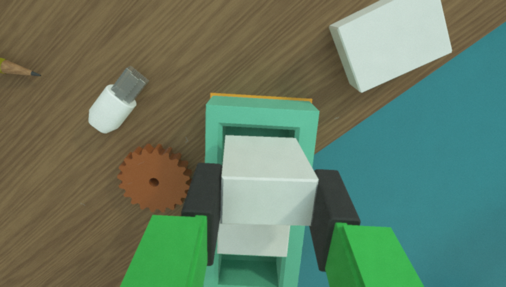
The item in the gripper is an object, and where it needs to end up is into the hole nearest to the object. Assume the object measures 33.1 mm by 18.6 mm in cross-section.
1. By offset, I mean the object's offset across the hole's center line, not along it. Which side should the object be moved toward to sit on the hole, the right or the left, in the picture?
left
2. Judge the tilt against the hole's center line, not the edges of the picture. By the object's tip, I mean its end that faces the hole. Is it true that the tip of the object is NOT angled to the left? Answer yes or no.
no
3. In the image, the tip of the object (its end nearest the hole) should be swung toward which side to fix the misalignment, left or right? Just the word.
right
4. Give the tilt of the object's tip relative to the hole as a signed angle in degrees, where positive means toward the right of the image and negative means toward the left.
-3°
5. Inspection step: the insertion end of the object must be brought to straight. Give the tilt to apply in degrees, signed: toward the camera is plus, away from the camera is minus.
-2°
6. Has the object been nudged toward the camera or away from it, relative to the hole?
Away from it
